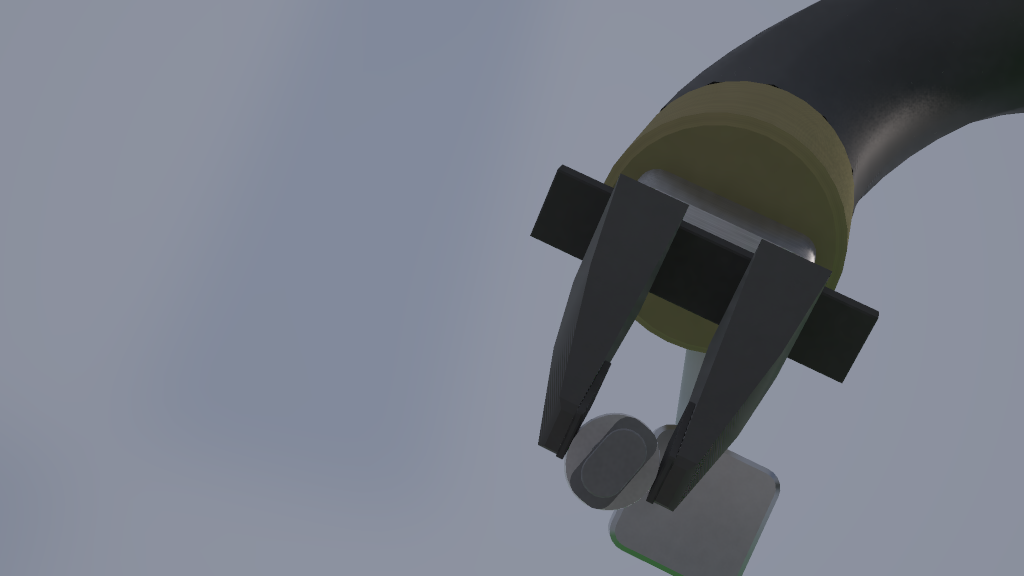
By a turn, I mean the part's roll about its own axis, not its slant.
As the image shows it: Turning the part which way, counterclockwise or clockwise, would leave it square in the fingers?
counterclockwise

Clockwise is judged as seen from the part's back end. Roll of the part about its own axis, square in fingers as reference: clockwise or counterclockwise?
counterclockwise

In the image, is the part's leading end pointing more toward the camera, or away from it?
toward
